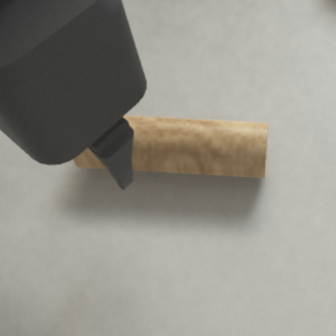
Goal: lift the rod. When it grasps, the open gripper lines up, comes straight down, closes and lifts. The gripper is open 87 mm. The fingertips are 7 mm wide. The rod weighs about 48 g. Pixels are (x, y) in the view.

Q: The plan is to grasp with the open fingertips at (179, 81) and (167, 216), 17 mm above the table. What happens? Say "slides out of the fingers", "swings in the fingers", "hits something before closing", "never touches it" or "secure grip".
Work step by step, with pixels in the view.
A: Way in: clear.
The fingers overlap it by 14 mm from their tips.
Width at the pads: 30 mm
Once gripped, the pads press on it about 5° from head-on.
Weight: about 48 g
Center of mass: (173, 145), 1 mm horizontally from the middle of where it's gripped
The pads can hold that.
Answer: secure grip
